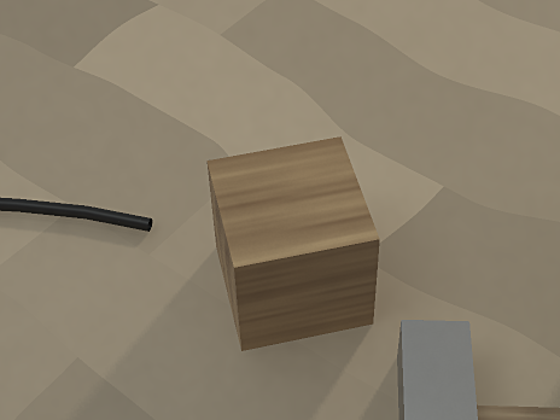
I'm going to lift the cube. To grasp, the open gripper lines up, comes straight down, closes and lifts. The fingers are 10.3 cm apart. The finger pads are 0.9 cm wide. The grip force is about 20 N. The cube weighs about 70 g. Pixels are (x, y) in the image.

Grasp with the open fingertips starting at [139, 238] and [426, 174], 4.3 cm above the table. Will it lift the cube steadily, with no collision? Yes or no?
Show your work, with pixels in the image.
Way in: clear.
The fingers overlap it by 0.6 cm from their tips.
Width at the pads: 4.8 cm
Once gripped, the pads press on it head-on.
Weight: about 70 g
Center of mass: [291, 243], 0.2 cm horizontally from the middle of where it's gripped
The pads can hold that.
Answer: Yes
